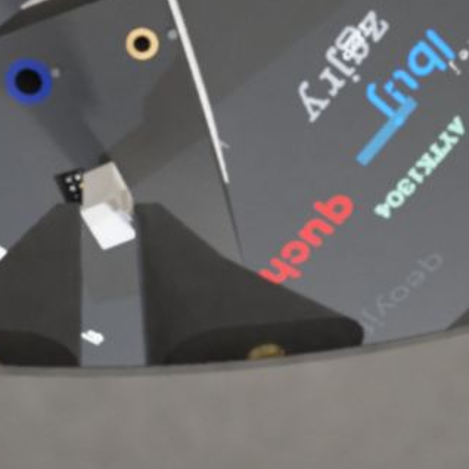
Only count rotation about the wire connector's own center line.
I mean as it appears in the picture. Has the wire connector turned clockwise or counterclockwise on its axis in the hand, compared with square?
Counterclockwise

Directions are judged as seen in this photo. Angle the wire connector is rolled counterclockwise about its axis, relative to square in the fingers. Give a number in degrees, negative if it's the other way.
26

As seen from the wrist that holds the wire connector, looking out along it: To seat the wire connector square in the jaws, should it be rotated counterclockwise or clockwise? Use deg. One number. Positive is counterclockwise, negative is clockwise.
-26

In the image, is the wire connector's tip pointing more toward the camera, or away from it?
Away
